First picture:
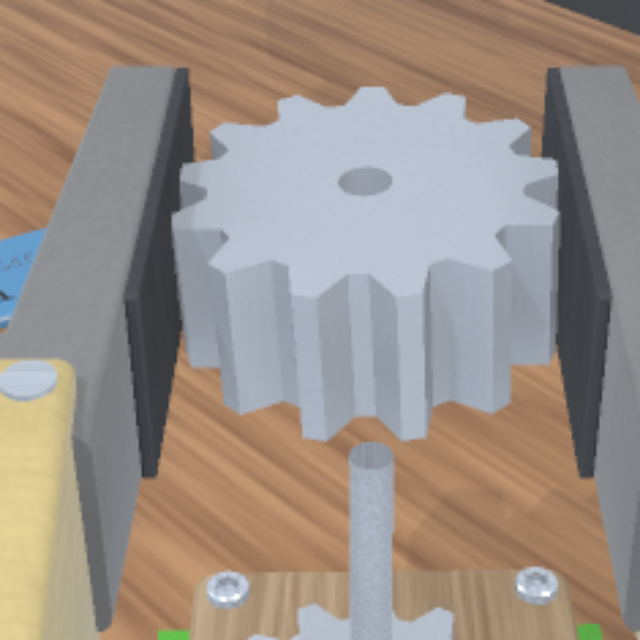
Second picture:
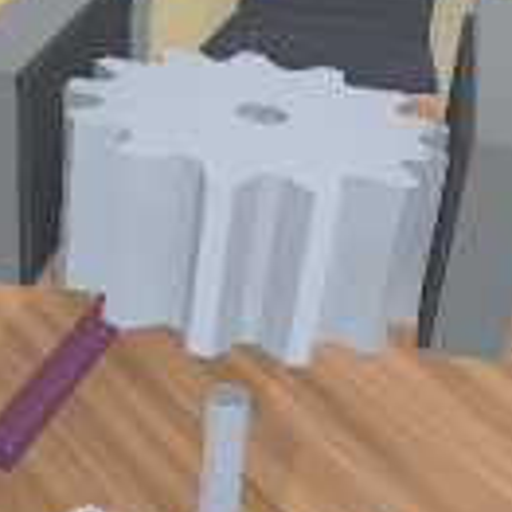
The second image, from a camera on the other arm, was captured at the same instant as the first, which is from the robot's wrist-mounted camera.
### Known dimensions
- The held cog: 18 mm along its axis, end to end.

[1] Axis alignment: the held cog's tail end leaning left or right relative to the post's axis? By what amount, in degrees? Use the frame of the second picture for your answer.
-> 3° right
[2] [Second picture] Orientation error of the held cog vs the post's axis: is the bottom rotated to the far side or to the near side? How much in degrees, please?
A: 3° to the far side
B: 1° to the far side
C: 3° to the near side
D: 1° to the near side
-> C
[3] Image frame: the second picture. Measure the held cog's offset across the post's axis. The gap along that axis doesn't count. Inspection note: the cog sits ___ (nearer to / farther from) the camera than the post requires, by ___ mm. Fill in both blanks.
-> Nearer to, 2.0 mm
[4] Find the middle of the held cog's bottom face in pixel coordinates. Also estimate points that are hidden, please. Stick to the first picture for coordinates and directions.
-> (371, 317)
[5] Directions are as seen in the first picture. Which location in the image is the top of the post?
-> (371, 455)
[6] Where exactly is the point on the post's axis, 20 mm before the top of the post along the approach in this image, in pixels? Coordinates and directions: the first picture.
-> (371, 312)
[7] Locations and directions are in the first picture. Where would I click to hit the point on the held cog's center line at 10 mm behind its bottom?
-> (368, 243)
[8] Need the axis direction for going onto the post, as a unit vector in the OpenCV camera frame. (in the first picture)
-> [0.00, 0.88, 0.48]
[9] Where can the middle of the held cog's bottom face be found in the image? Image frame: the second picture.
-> (238, 271)
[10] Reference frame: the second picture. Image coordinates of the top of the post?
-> (229, 394)
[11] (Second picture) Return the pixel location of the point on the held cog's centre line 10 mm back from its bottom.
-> (251, 187)
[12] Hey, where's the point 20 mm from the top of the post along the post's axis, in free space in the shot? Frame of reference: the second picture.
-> (243, 248)
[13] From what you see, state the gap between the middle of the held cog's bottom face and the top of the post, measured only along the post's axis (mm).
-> 18.1
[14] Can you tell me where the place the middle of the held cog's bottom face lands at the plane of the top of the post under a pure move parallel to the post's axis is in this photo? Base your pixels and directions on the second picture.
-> (226, 403)
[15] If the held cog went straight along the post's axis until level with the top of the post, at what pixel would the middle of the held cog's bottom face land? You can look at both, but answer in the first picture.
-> (371, 444)
